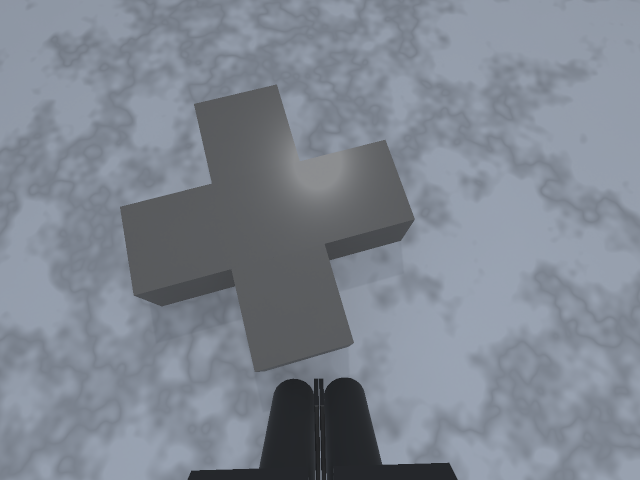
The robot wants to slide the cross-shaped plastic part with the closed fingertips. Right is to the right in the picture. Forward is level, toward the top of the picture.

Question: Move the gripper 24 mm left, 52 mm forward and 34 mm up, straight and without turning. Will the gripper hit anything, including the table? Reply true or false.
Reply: true
